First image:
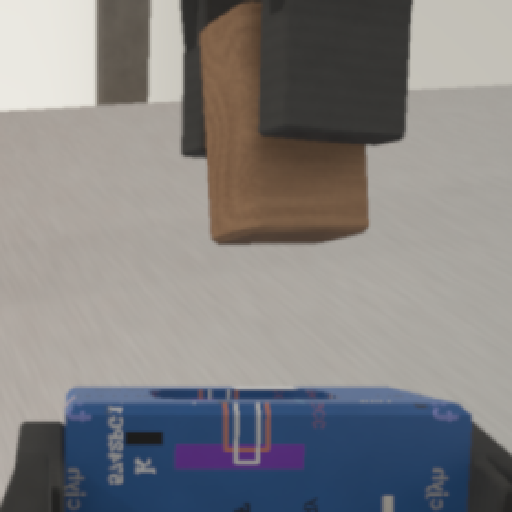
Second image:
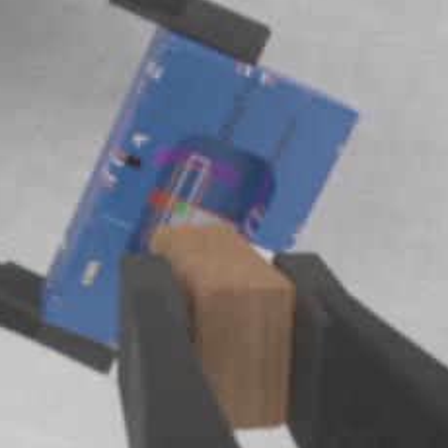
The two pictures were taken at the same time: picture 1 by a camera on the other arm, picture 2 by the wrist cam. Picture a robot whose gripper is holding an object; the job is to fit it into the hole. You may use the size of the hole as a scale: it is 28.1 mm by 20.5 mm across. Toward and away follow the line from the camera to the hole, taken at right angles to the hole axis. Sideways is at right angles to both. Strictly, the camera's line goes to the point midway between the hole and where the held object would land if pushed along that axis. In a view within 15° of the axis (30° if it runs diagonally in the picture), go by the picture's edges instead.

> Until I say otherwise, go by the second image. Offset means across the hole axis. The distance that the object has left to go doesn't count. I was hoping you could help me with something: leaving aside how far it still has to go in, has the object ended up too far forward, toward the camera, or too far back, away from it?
back
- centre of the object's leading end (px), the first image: (289, 238)
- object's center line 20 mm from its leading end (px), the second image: (222, 329)
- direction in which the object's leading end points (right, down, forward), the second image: [-0.08, -0.27, 0.96]
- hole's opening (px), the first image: (241, 394)
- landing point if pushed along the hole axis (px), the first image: (285, 395)
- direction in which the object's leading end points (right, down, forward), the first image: [0.06, 1.00, 0.07]
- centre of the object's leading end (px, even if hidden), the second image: (190, 287)

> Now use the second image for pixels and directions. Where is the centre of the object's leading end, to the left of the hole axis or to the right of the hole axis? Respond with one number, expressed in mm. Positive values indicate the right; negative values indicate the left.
-6.5

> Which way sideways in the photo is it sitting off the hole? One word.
left
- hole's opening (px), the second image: (200, 218)

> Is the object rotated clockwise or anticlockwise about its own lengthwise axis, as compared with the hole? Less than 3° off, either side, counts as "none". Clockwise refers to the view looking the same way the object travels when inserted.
anticlockwise

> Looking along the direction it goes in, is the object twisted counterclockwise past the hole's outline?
Yes.
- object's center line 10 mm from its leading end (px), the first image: (286, 170)
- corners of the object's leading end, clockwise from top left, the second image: (155, 228), (229, 226), (224, 343), (152, 346)
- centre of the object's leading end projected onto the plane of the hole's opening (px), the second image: (171, 243)
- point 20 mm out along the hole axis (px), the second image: (219, 252)
